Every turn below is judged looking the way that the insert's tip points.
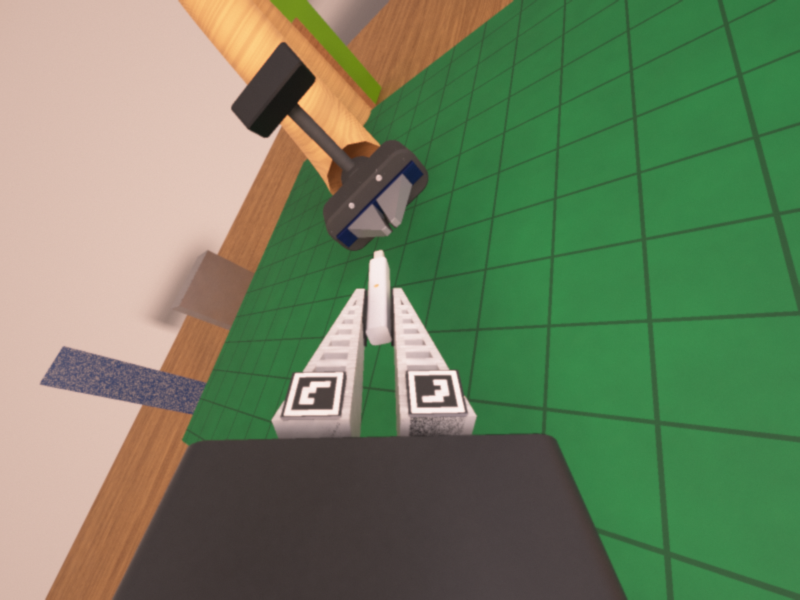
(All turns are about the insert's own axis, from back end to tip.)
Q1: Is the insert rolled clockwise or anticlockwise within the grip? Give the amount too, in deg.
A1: anticlockwise, 15°

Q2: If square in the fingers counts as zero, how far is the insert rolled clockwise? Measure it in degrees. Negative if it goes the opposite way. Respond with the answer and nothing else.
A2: -15
